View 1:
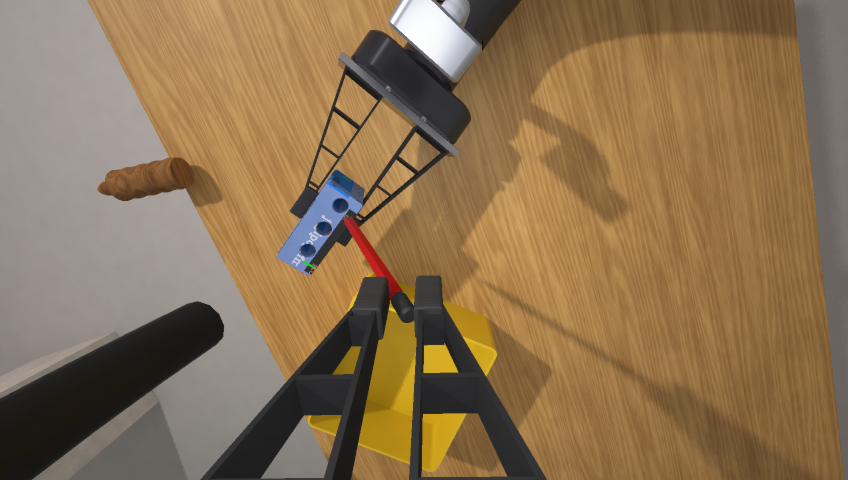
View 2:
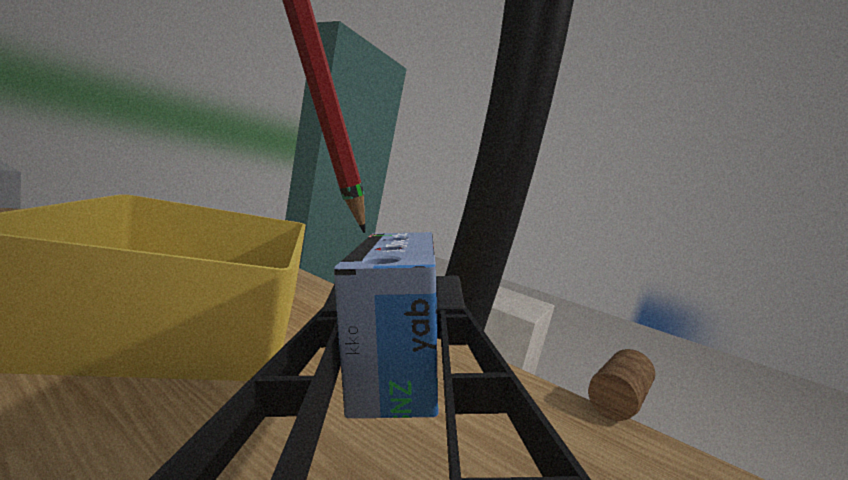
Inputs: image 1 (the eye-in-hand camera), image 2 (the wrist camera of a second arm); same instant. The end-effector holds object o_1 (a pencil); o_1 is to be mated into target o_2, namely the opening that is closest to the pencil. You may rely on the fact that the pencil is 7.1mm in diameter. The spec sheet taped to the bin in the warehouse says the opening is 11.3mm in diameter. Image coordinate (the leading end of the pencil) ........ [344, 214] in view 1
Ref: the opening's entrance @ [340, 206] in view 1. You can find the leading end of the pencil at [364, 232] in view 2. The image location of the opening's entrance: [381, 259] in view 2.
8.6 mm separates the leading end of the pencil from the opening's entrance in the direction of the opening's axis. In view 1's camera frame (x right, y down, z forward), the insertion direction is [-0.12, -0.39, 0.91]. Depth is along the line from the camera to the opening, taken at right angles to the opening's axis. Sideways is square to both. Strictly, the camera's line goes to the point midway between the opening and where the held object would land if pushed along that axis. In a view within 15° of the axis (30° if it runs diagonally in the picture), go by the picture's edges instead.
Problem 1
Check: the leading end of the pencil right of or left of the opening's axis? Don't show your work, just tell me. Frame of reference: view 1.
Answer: right
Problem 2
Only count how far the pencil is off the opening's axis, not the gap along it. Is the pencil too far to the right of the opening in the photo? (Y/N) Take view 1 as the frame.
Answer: Y
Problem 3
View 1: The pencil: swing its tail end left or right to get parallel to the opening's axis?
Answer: left
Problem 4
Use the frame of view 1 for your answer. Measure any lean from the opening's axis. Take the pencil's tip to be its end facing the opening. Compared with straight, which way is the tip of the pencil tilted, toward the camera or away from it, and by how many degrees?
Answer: Away from the camera, 5.7°
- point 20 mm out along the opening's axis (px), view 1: [337, 214]
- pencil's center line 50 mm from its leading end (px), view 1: [359, 238]
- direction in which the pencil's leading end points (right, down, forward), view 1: [-0.37, -0.36, 0.86]
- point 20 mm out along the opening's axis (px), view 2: [378, 196]
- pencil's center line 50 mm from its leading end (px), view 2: [313, 59]
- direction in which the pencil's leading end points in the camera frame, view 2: [0.22, 0.92, 0.33]
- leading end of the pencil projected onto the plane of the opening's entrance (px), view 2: [365, 259]
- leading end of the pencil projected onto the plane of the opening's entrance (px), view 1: [345, 211]
